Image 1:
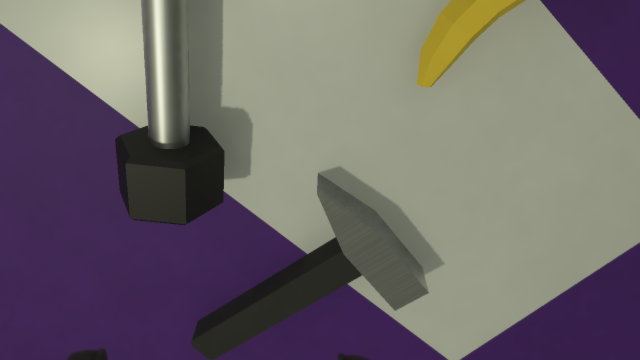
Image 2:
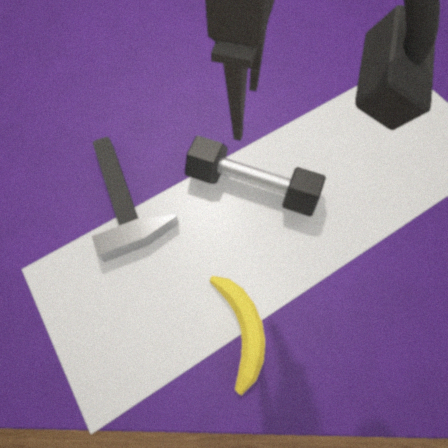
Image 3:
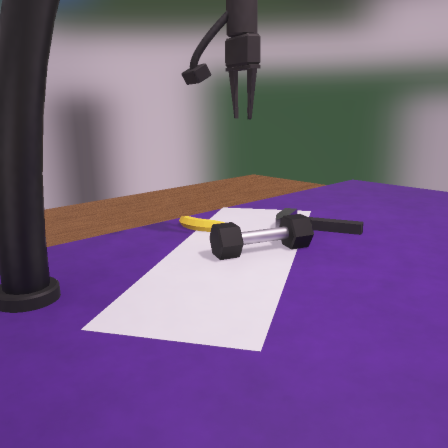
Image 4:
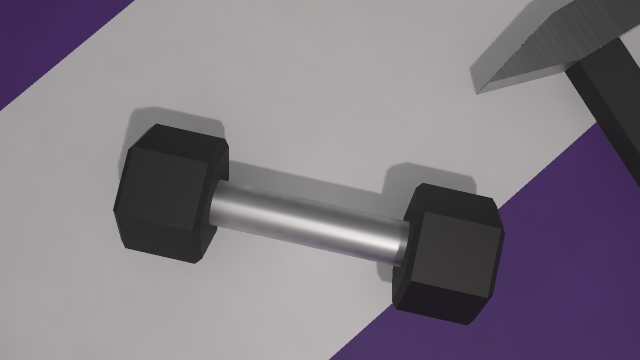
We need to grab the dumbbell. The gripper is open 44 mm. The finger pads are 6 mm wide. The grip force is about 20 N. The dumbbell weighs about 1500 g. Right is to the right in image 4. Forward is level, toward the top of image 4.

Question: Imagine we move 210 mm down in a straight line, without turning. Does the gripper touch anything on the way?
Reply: No.
